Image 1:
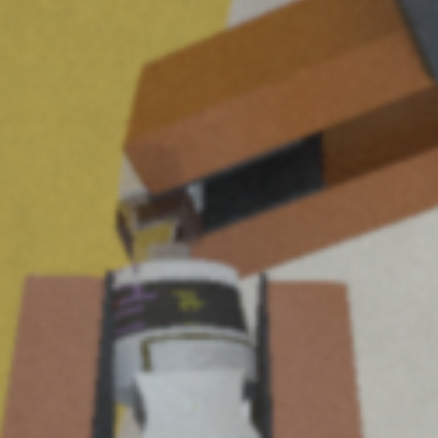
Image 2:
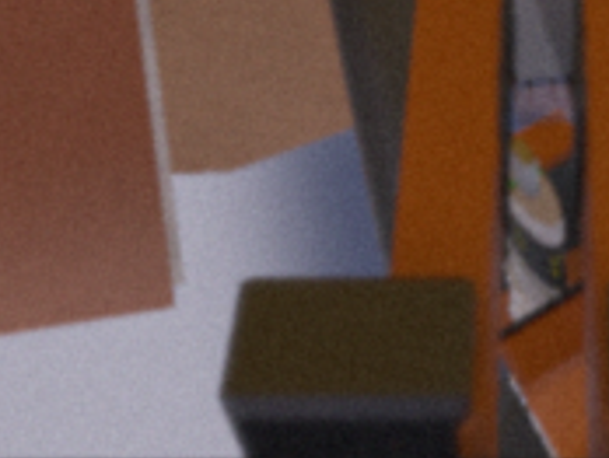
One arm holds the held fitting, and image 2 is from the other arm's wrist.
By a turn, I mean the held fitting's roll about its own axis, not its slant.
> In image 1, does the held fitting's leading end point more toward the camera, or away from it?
away
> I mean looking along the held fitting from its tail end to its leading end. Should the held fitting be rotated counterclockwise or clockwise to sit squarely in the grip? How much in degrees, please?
0°
